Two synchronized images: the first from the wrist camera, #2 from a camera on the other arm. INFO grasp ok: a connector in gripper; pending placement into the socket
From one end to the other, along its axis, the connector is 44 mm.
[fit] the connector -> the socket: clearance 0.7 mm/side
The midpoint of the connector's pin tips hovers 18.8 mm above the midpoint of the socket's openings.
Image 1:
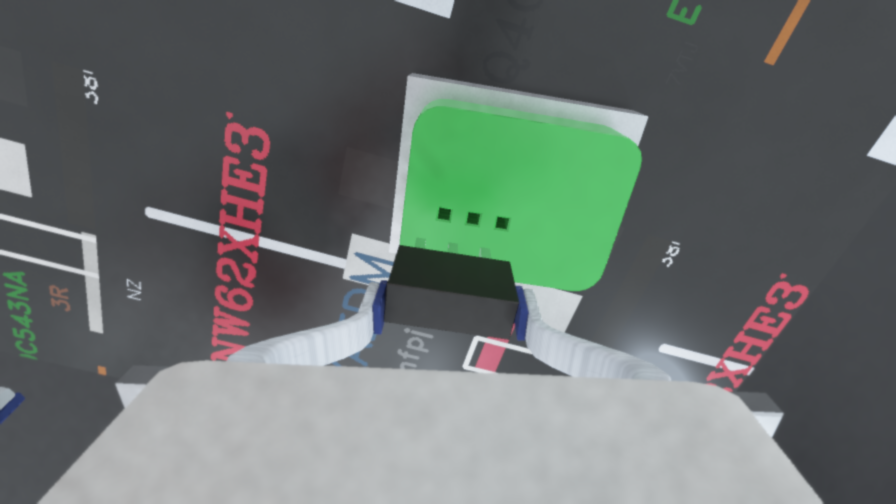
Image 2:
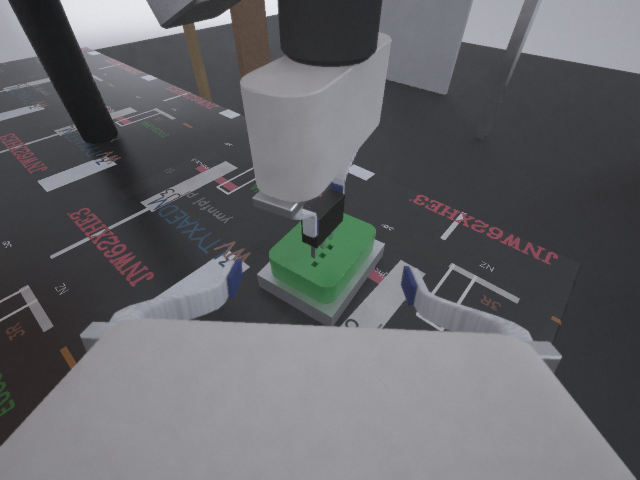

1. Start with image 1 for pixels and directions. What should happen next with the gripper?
Move the connector 8.2 mm right and 3.7 mm to the near side. Then slide it straight in.

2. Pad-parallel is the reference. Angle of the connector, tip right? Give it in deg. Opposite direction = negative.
0

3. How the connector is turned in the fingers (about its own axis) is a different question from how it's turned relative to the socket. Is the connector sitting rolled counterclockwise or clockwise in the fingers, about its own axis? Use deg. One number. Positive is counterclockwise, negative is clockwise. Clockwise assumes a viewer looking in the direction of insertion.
-7
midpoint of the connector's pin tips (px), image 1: [452, 247]
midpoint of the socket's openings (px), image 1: [473, 219]
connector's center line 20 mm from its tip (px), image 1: [451, 272]
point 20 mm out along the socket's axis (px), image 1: [474, 239]
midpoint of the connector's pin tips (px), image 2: [322, 247]
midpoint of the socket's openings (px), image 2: [322, 254]
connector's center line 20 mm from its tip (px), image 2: [323, 228]
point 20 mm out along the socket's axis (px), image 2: [322, 238]
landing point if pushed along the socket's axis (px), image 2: [322, 262]
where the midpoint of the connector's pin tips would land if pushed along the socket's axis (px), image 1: [453, 227]
